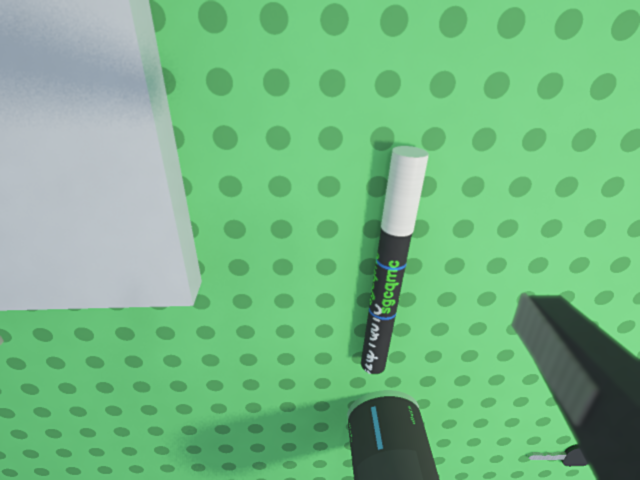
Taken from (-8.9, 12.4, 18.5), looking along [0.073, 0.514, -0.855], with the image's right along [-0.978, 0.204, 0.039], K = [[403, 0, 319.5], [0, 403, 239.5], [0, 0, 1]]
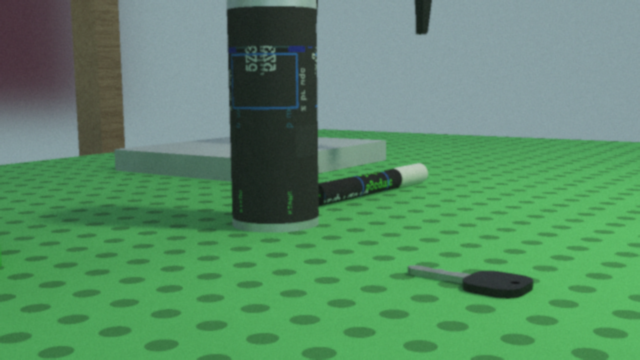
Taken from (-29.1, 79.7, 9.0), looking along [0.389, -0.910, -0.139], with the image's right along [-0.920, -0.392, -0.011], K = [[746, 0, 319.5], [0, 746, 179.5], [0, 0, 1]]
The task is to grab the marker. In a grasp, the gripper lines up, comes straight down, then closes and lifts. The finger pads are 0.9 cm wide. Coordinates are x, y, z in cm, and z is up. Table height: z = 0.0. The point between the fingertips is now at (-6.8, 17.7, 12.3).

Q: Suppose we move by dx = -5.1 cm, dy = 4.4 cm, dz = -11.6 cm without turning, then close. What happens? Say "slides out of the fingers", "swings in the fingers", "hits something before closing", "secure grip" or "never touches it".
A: secure grip
